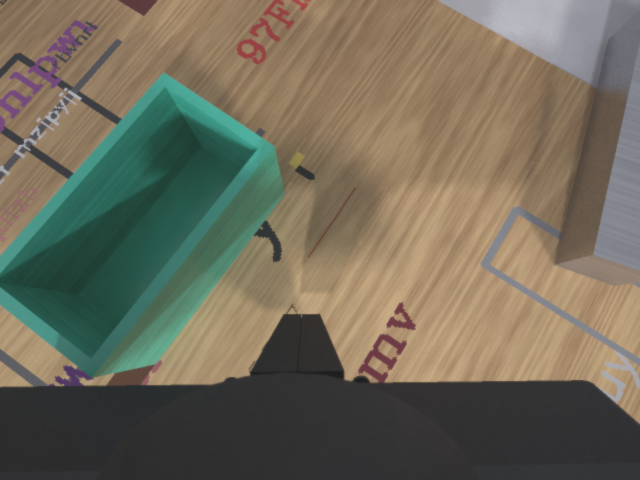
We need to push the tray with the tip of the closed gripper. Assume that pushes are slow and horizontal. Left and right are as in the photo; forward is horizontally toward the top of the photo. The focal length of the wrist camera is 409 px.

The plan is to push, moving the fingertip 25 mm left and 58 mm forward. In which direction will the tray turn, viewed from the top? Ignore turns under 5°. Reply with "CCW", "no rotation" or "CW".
CCW

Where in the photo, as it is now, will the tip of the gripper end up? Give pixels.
[244, 188]

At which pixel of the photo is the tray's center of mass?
[163, 233]

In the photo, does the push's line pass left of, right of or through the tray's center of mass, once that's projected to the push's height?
Right of it

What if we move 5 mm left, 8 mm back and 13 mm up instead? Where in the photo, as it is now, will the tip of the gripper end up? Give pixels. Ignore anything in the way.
[285, 351]

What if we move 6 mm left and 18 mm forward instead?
[288, 282]

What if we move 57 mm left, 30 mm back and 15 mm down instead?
[162, 405]
